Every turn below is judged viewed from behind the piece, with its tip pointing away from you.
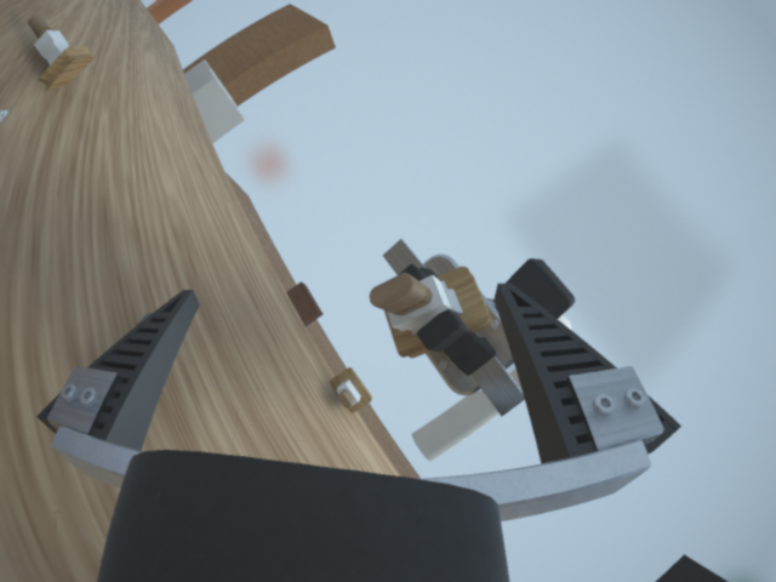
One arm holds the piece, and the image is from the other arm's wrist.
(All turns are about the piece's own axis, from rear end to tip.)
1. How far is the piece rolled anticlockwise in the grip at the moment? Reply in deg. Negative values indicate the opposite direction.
16
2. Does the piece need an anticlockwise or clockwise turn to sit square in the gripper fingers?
Clockwise
